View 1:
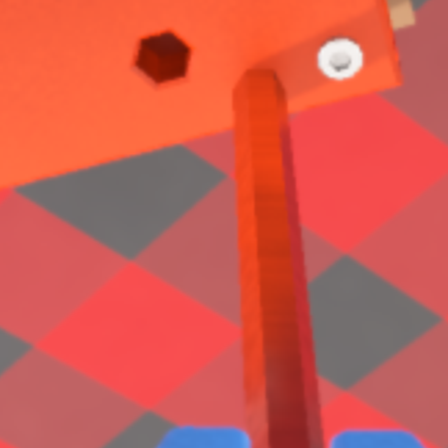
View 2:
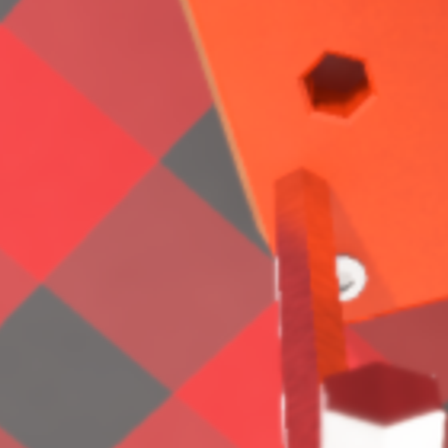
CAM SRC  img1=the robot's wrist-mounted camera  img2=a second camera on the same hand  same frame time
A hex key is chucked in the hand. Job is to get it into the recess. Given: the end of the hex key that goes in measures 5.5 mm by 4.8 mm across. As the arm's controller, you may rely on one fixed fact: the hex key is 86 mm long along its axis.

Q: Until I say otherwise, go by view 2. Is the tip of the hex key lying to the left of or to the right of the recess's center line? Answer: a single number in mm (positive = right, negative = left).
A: -3.0
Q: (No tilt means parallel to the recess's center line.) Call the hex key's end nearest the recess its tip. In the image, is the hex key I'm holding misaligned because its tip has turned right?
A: No
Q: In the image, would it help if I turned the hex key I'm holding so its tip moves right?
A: Yes
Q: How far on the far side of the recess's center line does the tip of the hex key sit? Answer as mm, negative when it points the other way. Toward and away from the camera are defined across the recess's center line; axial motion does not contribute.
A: 9.9
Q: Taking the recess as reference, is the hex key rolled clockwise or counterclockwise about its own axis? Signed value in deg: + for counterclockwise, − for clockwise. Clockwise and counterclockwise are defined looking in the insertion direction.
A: -18.0
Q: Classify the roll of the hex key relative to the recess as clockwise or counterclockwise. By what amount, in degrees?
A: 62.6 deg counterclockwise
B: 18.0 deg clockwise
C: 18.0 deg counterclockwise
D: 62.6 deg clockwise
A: B
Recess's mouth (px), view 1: [163, 60]
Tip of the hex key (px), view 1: [258, 88]
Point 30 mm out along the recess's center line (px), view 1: [152, 216]
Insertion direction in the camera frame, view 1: [0.03, -0.57, 0.82]
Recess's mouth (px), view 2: [337, 88]
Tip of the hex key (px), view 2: [300, 193]
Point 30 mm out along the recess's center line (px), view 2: [336, 236]
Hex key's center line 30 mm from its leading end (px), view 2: [313, 361]
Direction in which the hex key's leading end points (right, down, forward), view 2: [0.02, -0.52, 0.85]
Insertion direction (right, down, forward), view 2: [0.07, -0.51, 0.86]
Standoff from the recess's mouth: 0.3 mm
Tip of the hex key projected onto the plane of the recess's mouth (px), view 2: [300, 192]
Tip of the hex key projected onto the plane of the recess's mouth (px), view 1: [258, 87]
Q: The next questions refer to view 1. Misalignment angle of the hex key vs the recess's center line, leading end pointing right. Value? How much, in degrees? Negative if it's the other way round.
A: -0.7
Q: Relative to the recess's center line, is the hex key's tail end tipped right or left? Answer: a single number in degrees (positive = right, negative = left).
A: 0.7
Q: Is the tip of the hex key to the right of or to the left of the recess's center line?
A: Right
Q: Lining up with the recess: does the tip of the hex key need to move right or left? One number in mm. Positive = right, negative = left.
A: -9.9
